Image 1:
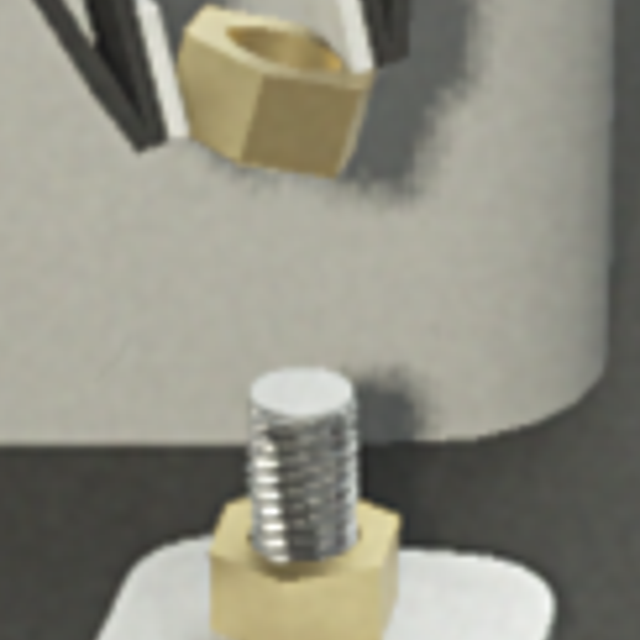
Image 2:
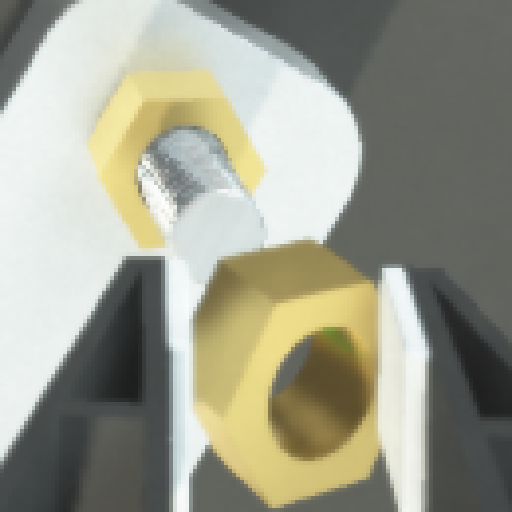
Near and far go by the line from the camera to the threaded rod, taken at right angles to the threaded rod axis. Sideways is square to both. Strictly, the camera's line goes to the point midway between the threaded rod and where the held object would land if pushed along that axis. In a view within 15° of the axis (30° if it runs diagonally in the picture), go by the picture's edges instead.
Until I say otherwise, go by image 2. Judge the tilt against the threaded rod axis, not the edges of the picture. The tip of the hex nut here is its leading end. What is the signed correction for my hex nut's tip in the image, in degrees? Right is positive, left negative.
16°

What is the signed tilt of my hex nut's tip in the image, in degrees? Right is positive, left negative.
-16°

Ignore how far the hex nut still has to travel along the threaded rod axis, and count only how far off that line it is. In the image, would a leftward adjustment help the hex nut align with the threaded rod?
No

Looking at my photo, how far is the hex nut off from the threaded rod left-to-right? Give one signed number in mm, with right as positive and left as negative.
-1.1 mm

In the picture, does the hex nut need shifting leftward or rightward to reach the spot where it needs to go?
It needs shifting rightward.

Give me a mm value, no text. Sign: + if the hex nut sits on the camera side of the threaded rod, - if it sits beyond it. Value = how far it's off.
4.6

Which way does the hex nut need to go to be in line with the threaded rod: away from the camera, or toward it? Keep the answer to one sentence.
It needs to go away from the camera.

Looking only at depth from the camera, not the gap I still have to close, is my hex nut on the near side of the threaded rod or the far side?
It's on the near side.
